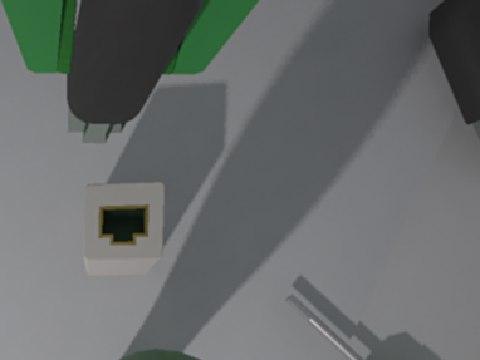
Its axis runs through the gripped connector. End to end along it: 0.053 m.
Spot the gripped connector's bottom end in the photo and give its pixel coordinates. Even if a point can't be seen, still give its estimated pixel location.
(94, 117)
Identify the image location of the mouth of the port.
(123, 221)
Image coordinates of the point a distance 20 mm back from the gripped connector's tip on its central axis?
(110, 74)
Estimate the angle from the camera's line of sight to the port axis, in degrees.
11
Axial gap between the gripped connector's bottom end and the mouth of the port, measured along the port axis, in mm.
Unclear from nearly end-on: about 29 to 46 mm. A side view would settle it.
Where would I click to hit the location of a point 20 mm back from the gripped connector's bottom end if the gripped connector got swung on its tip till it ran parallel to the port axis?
(93, 72)
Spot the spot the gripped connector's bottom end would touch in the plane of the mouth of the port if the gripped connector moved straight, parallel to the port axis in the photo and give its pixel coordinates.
(95, 170)
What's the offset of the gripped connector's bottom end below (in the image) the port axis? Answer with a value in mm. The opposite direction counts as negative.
-14.7
